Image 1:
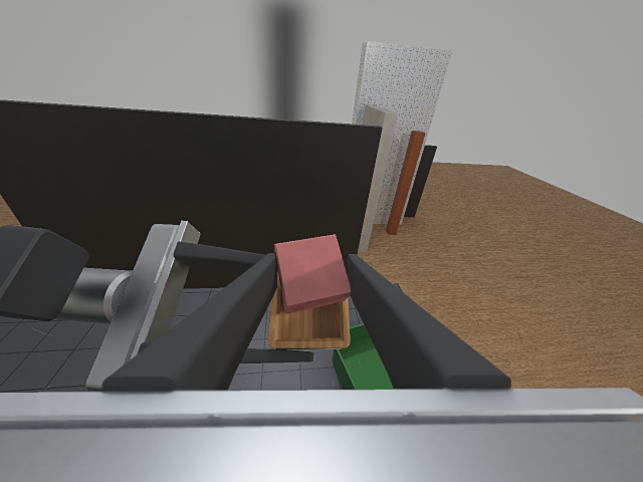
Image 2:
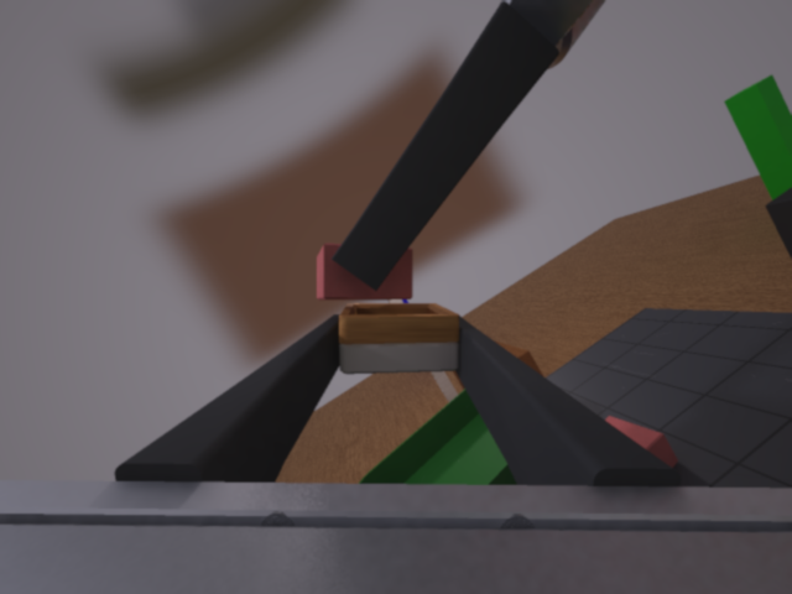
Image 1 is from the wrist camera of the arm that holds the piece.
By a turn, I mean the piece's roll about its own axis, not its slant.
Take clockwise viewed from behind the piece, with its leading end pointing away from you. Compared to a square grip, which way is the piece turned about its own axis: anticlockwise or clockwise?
anticlockwise
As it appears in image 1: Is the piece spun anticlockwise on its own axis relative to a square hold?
yes
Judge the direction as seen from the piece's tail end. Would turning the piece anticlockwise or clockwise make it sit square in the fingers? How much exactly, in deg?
14 deg clockwise
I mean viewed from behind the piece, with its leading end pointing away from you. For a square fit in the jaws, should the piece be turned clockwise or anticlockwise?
clockwise
